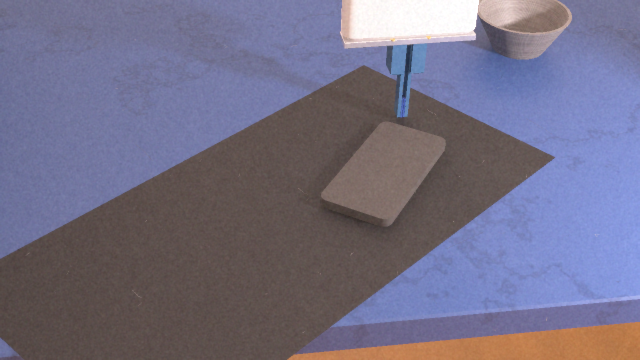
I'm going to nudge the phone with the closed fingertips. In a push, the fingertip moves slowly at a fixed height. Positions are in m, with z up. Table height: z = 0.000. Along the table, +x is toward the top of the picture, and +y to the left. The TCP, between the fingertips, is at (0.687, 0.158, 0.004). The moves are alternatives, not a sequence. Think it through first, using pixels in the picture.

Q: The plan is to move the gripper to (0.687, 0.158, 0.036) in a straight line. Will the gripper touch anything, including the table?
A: Path of the gripper's tip: (400, 114) to (403, 86)
Height above the table: 0.004 m to 0.036 m
Nothing is in the way.
Answer: No.

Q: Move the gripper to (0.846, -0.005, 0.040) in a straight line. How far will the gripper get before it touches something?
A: Path of the gripper's tip: (400, 114) to (542, 11)
Height above the table: 0.004 m to 0.040 m
After 0.150 m, a finger hits the bowl at (500, 28).
Answer: About 0.150 m

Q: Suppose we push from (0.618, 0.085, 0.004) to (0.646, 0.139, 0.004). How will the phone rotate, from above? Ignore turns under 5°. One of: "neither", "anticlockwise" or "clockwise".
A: Center of mass: (385, 170)
Path: (484, 156) to (423, 138)
Looking along the push, its line passes 0.065 m right of the center of mass.
Pushing on the right turns it counterclockwise.
Answer: anticlockwise

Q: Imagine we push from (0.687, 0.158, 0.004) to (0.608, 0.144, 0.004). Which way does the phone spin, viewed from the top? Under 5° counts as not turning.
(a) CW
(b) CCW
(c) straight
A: Center of mass: (385, 170)
Path: (400, 114) to (422, 161)
Looking along the push, its line passes 0.037 m left of the center of mass.
Pushing on the left turns it clockwise.
Answer: a

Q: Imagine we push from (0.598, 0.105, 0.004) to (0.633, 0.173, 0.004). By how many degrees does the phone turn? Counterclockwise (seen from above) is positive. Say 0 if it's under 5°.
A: Center of mass: (385, 170)
Path: (465, 168) to (389, 145)
Looking along the push, its line passes 0.039 m right of the center of mass.
Pushing on the right turns it counterclockwise.
Answer: 33

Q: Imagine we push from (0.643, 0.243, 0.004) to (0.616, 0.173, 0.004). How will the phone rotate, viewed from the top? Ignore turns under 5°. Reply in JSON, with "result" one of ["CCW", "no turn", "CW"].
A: Center of mass: (385, 170)
Path: (314, 137) to (390, 156)
Looking along the push, its line passes 0.024 m left of the center of mass.
Pushing on the left turns it clockwise.
Answer: {"result": "CW"}
